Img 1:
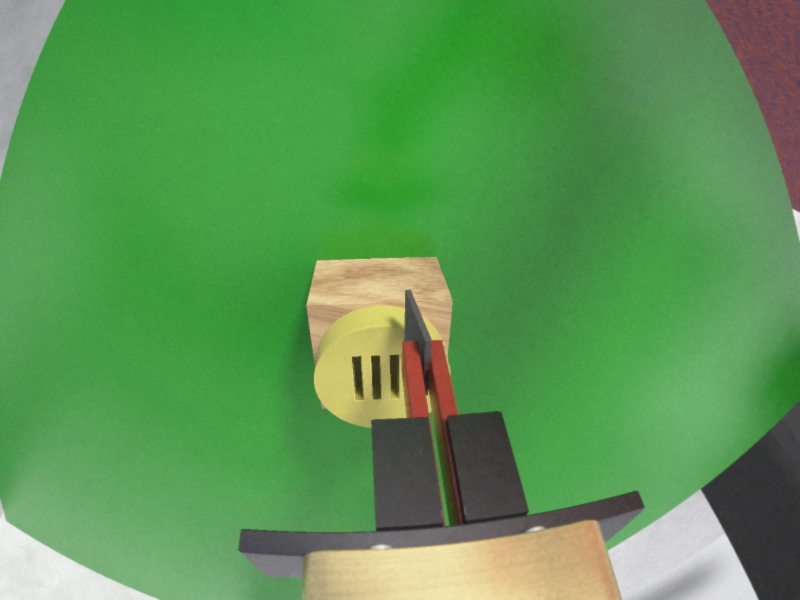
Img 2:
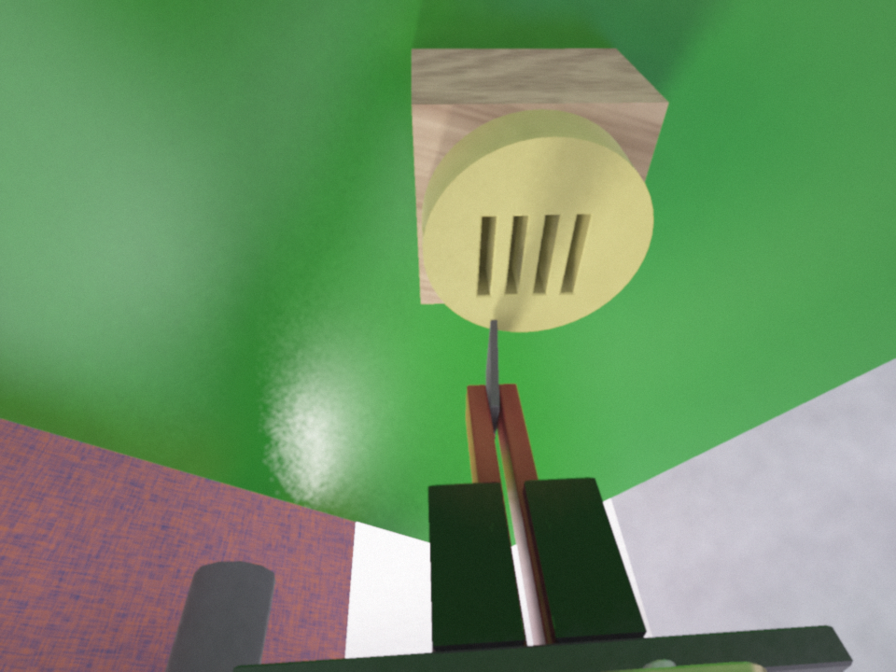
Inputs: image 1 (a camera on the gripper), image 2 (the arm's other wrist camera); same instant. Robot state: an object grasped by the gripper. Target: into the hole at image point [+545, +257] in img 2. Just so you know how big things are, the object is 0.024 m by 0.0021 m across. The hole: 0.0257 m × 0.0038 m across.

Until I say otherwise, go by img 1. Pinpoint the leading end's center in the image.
[407, 316]
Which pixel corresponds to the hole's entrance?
[376, 379]
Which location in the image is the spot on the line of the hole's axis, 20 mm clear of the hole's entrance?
[377, 412]
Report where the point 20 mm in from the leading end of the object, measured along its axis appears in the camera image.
[418, 347]
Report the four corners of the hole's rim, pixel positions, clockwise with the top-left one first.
[370, 356], [380, 356], [381, 399], [372, 400]
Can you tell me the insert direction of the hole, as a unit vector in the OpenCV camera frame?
[-0.07, -0.52, 0.85]
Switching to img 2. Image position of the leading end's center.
[491, 347]
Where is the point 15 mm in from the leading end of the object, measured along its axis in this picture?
[491, 384]
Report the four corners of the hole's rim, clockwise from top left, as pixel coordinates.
[545, 215], [560, 215], [546, 294], [533, 294]
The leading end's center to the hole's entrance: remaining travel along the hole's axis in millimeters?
1.2 mm
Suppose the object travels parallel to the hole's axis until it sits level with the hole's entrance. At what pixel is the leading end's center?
[490, 344]
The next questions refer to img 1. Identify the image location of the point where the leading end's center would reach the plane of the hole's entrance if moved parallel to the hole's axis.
[406, 314]
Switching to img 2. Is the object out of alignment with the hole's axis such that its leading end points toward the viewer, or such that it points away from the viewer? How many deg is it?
1.7 deg away
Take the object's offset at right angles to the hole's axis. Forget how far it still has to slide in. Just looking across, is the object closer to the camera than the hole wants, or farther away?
farther away
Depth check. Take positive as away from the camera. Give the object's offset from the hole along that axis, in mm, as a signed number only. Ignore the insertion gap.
+28.4
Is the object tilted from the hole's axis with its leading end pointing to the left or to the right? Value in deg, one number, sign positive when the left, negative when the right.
-5.9
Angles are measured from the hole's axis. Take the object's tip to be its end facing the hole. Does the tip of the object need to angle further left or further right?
Further left
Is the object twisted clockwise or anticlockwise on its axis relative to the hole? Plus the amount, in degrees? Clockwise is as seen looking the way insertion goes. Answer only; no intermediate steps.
0.1 deg clockwise
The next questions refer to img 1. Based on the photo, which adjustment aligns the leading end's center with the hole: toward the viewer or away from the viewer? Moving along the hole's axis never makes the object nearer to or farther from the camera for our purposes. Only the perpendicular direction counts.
Away
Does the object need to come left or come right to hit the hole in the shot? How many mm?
Left, 15.1 mm
